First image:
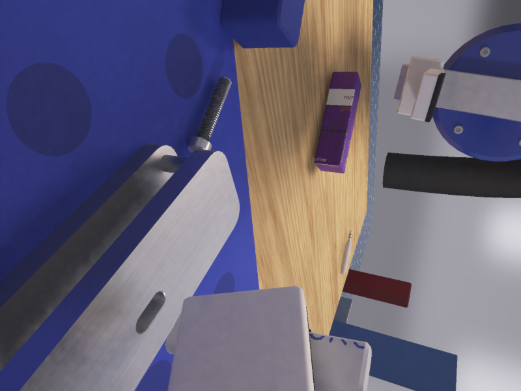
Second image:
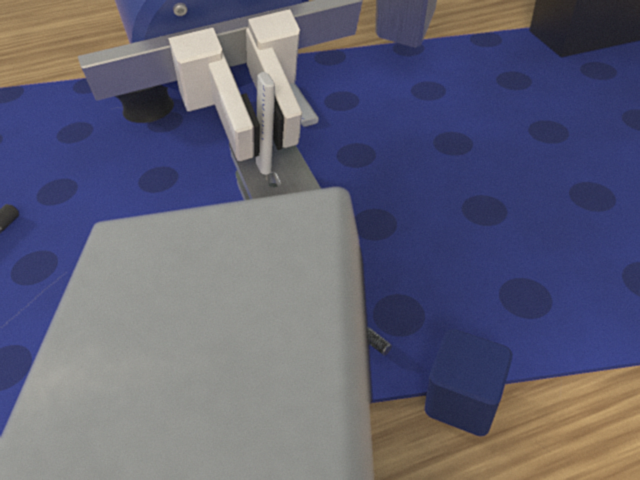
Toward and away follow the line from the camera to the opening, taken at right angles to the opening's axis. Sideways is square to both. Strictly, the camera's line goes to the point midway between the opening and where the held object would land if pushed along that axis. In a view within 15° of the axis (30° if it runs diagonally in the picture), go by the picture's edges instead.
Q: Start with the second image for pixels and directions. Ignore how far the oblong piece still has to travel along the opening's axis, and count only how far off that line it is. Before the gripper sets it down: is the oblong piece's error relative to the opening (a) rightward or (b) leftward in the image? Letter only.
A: b
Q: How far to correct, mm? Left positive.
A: -2.9 mm
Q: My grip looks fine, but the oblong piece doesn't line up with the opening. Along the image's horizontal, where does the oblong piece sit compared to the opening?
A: To the left of it.
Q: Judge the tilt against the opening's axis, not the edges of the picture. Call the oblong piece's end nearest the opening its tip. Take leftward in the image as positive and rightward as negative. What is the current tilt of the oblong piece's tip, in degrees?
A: 8.8°
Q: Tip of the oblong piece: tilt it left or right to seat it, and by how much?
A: Right by 8.8°
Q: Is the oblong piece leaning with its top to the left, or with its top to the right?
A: Top to the right
